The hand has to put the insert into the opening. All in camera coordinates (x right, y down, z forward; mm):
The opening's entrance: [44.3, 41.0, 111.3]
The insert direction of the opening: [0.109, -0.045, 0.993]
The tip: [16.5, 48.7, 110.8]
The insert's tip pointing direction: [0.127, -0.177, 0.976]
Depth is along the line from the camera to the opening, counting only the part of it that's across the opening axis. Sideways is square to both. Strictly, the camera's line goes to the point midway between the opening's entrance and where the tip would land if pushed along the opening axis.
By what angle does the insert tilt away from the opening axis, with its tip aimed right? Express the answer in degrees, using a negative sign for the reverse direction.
4

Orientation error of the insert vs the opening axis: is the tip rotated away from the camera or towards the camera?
towards

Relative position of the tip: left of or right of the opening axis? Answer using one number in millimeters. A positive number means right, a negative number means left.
-28.5
